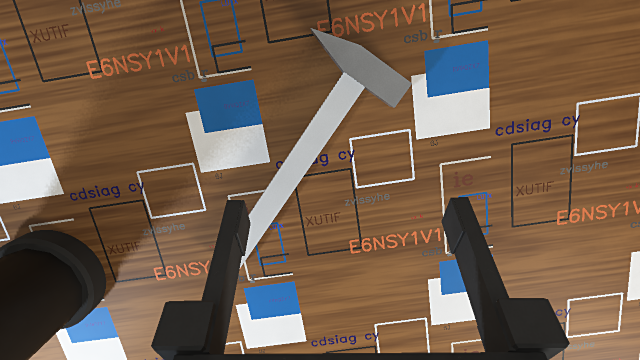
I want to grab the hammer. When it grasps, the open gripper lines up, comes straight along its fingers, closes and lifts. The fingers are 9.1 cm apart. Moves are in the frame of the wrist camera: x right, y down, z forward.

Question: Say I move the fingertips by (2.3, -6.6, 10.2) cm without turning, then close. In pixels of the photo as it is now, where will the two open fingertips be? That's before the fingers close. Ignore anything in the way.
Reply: (306, 113) and (426, 111)

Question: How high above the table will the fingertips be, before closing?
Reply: 0.8 cm

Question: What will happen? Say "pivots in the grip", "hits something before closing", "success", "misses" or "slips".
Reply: hits something before closing

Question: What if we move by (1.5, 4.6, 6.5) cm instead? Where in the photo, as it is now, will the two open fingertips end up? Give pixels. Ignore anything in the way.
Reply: (291, 272) and (430, 271)

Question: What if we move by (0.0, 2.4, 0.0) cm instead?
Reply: (247, 263) and (445, 261)
